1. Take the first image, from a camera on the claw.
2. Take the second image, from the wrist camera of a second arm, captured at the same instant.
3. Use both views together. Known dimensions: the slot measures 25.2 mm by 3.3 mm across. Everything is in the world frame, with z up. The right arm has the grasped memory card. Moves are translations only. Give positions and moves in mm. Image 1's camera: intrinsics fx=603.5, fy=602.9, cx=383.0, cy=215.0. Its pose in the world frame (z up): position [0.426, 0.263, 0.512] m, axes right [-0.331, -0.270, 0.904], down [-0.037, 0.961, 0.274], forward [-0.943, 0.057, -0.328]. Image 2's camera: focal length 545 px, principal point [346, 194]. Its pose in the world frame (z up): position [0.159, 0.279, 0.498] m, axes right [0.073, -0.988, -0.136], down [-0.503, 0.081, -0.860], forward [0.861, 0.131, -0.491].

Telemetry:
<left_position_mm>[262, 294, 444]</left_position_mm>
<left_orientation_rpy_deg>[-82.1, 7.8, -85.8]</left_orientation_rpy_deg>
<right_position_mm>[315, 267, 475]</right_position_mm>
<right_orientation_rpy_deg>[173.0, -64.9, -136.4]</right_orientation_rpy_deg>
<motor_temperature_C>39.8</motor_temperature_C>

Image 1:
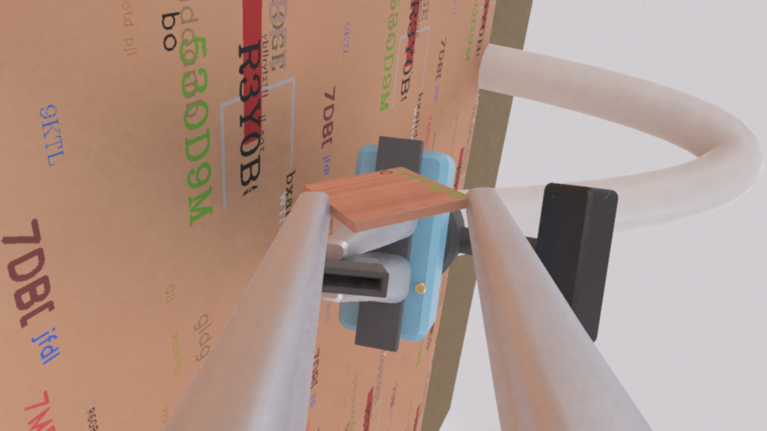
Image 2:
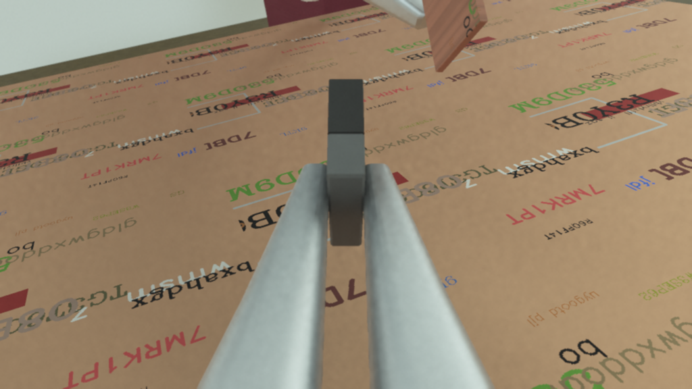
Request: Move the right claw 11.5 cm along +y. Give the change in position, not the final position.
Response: [0, 115, 0]
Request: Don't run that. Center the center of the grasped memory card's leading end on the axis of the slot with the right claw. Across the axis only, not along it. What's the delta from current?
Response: [-2, 28, 4]
